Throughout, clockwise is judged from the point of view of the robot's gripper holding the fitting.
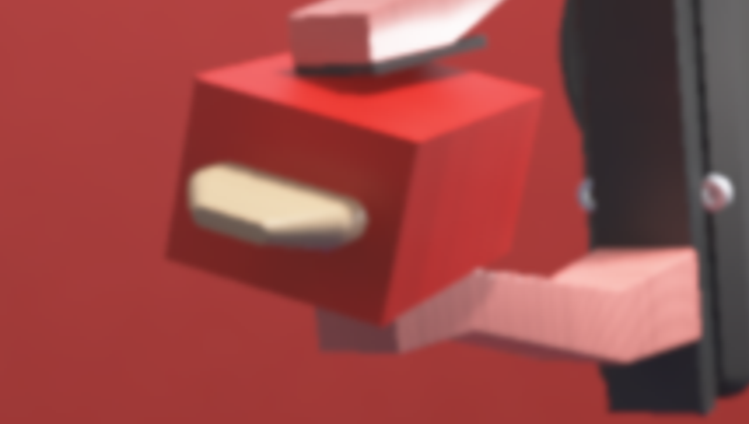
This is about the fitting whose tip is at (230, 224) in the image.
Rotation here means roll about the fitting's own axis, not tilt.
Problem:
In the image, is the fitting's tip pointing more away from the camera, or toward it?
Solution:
toward

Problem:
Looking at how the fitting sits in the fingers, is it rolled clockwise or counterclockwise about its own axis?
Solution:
counterclockwise
